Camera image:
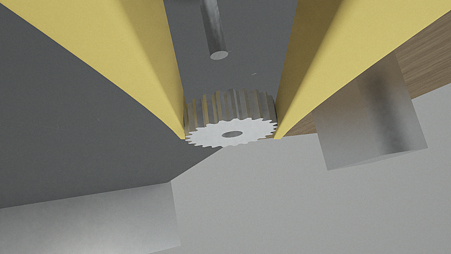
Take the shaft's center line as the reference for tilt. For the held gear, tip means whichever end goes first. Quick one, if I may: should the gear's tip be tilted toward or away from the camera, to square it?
Toward
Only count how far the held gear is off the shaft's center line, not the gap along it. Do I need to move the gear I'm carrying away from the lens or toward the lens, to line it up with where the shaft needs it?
I need to move it toward the lens.
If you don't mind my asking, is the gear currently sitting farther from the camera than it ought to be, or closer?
farther
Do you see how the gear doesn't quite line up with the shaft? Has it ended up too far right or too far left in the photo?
It's ended up too far left.
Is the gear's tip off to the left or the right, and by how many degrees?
The right, 4°
